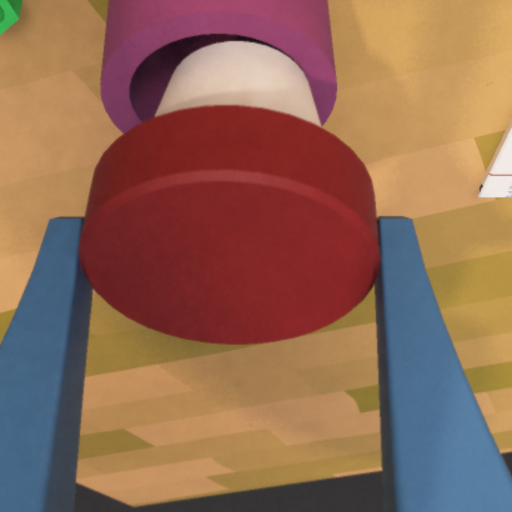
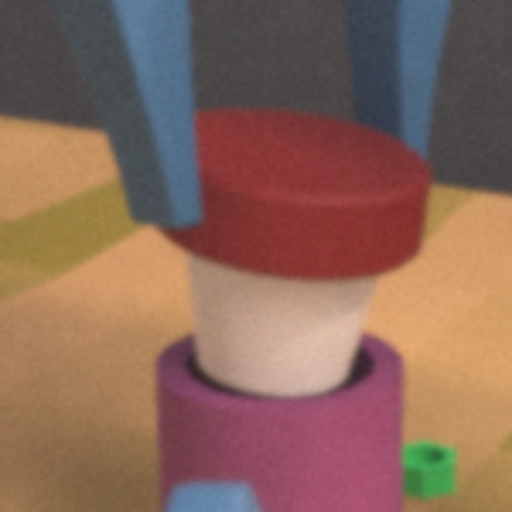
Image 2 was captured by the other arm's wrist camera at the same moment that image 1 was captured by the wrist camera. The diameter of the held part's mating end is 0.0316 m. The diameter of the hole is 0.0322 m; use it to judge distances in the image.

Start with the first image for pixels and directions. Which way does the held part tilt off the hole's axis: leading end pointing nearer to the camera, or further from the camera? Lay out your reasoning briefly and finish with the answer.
Leading end at (240, 95)
30 mm back along its center line: (232, 232)
If it were straight, that would be at (243, 243)
The difference has a component of 10.0 px nearer to the camera
At about 3.29 px/mm, that's 10.0 / 3.29 = 3.0 mm
Its back end leans asin(3.0 / 30) = 6° that way, so its leading end points further from the camera
Answer: Further

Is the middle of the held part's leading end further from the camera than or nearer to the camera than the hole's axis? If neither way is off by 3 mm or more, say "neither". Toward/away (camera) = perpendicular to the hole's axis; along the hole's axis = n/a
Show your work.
The first image: leading end at (240, 95), hole at (220, 97)
The second image: leading end at (273, 363), hole at (280, 363)
Let g be the gap along the axis, d the offset away from the first image's camera, and s the offset to the right in the first image
s ≈ 3.5 mm
In the first image it looks -0.3 mm out along the axis: 0.76 g + 0.65 d - 0.01 s = -0.3
In the second image it looks -1.3 mm across the axis (right is positive): -0.64 d - 0.77 s = -1.3
Solving: g = 1.5 mm, d = -2.2 mm
Answer: neither

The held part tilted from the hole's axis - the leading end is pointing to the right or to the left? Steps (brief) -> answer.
Leading end at (240, 95)
30 mm back along its center line: (232, 232)
If it were straight, that would be at (243, 243)
The difference has a component of 11.2 px to the left
At about 6.48 px/mm, that's 11.2 / 6.48 = 1.7 mm
Its back end leans asin(1.7 / 30) = 3° that way, so its leading end points to the right
Answer: Right
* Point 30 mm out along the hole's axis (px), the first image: (221, 242)
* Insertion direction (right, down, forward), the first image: [-0.05, -0.83, 0.56]
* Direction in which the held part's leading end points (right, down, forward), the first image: [0.00, -0.77, 0.64]
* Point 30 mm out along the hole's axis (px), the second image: (278, 193)
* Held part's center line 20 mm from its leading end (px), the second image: (285, 252)
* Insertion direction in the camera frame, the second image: [-0.06, 0.91, 0.40]
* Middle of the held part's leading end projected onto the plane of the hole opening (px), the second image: (273, 372)
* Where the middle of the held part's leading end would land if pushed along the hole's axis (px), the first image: (239, 88)

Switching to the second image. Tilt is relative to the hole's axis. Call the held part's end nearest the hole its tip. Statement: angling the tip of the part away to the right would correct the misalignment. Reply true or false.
true
